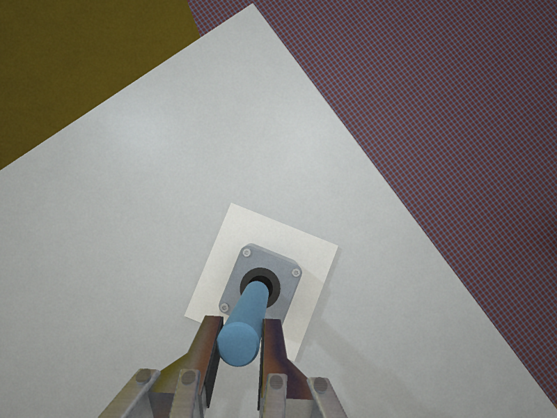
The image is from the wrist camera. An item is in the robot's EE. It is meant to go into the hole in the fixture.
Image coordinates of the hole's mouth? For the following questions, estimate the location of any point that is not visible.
(260, 288)
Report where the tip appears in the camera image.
(256, 293)
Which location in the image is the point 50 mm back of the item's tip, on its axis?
(246, 320)
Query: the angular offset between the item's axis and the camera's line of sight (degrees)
16.3°
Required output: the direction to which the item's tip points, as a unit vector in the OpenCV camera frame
[0.04, 0.07, 1.00]
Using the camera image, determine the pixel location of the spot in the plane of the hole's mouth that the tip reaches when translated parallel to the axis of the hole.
(257, 289)
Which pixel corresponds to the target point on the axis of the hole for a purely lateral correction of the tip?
(259, 292)
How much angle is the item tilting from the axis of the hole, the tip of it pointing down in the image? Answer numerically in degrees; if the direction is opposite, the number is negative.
0.3
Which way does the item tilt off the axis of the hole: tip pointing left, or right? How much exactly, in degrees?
right, 2.3°
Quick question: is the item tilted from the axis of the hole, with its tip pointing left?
no
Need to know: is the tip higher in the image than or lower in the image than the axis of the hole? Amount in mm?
lower, 0.5 mm
